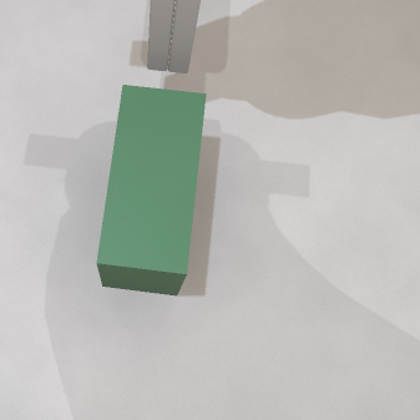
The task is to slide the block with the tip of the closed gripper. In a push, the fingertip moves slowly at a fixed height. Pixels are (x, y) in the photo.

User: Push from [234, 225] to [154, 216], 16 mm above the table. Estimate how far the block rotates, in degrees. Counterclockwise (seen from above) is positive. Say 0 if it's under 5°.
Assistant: -12

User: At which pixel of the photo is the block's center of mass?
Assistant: [151, 195]

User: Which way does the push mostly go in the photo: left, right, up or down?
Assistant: left
